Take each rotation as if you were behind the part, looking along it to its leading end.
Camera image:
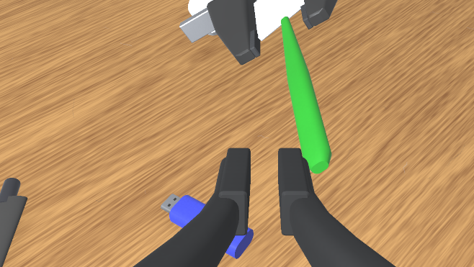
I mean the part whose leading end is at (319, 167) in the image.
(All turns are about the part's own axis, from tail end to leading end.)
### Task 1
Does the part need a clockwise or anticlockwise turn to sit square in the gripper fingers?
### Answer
anticlockwise

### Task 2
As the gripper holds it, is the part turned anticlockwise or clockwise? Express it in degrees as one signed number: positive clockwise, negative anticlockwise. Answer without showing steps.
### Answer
10
